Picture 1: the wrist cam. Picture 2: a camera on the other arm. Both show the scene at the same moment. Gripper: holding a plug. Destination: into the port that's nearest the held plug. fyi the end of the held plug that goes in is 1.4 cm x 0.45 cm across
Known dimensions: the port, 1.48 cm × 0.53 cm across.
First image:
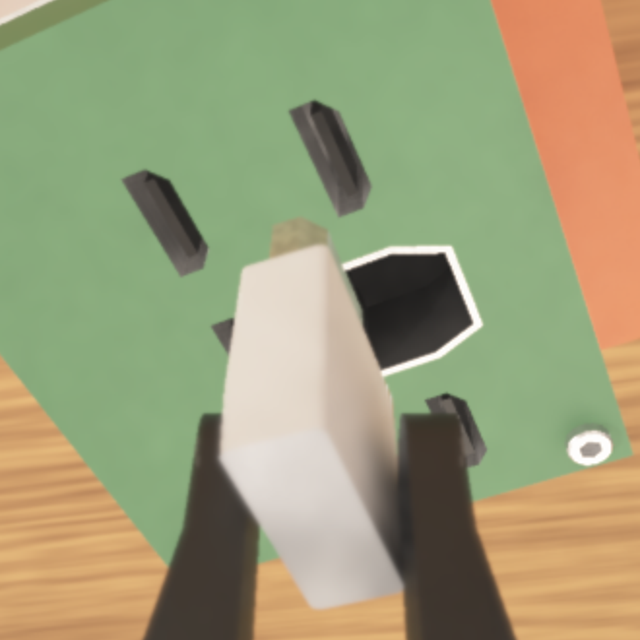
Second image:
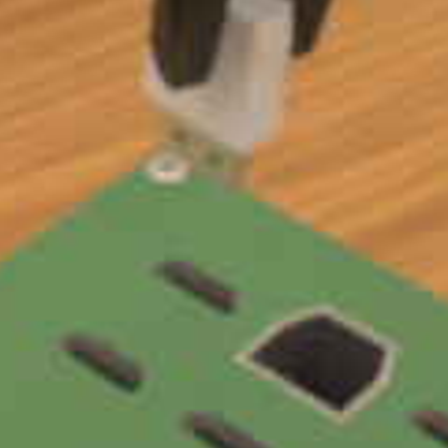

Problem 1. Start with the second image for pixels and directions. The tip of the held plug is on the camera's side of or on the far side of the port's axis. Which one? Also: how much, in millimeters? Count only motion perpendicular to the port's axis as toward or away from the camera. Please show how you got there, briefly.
The second image: tip at [205, 164], port at [200, 284]
The first image: tip at [322, 276], port at [335, 158]
Let g be the gap along the axis, d the offset away from the second image's camera, and s the offset to the right in the second image
s ≈ -0.5 mm
In the second image it looks 16.5 mm out along the axis: 0.74 g + 0.67 d = 16.5
In the first image it looks 11.0 mm out along the axis: 0.41 g - 0.78 d + 0.48 s = 11.0
Solving: g = 23.9 mm, d = -1.8 mm
=> Camera's side, 1.8 mm
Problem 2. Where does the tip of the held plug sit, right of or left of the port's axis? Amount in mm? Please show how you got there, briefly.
Tip at [205, 164], port at [200, 284]
Gap along the axis ≈ 23.9 mm
Pushed straight in, it lands at [196, 291]
Its miss has a component of 3.3 px left
Scale that way ≈ 6.75 px/mm
Offset = 3.3 / 6.75 = 0.5 mm
=> Left, 0.5 mm
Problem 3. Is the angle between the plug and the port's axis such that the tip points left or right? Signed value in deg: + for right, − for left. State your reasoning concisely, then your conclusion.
Tip at [205, 164]
10 mm back along its center line: [210, 107]
If it were straight, that would be at [209, 105]
The difference has a component of 1.4 px right
At about 7.5 px/mm, that's 1.4 / 7.5 = 0.2 mm
Its back end leans asin(0.2 / 10) = 1° that way, so its tip points left
=> -1
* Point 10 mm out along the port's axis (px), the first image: [335, 197]
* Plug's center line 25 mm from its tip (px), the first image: [318, 475]
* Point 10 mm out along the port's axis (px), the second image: [203, 233]
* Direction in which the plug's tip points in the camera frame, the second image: [-0.01, 0.68, 0.73]
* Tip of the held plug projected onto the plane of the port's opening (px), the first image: [323, 168]
